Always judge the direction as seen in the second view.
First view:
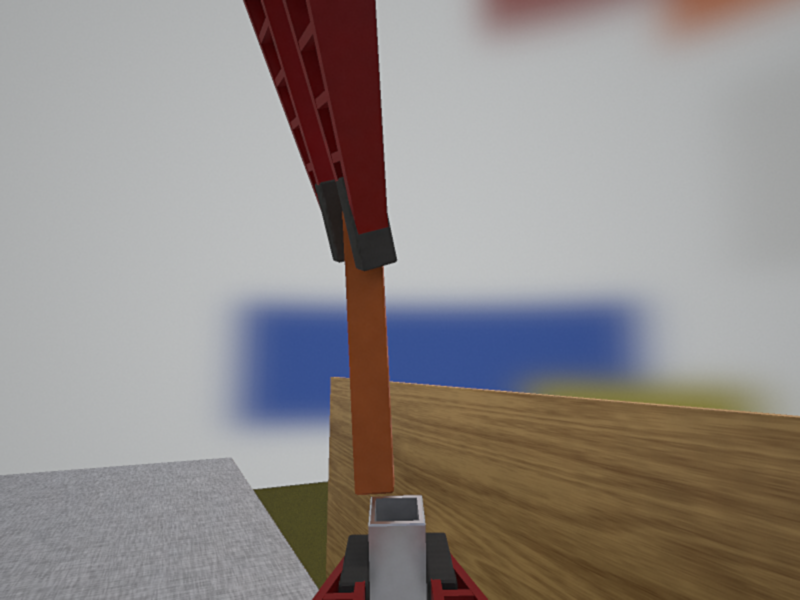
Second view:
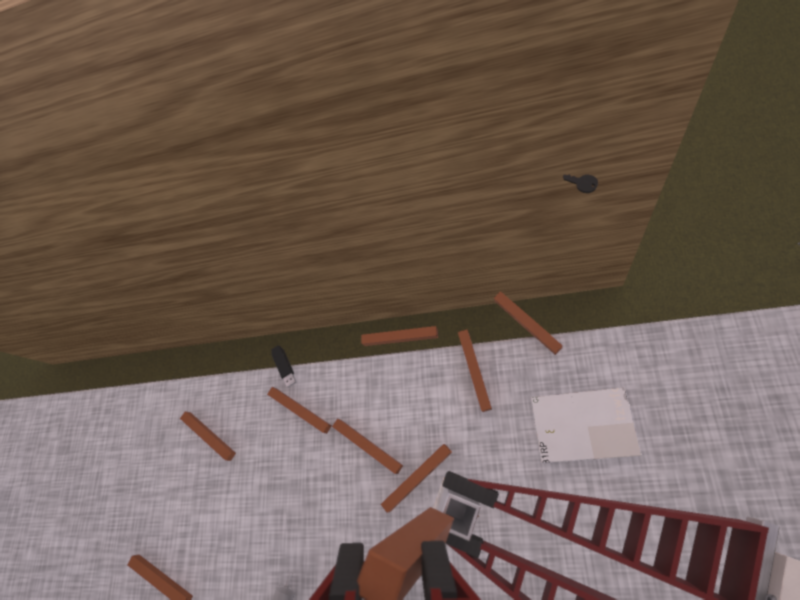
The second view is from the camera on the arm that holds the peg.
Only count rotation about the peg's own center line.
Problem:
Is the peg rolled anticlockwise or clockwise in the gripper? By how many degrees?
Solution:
clockwise, 24°
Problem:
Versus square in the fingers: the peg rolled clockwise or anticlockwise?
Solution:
clockwise
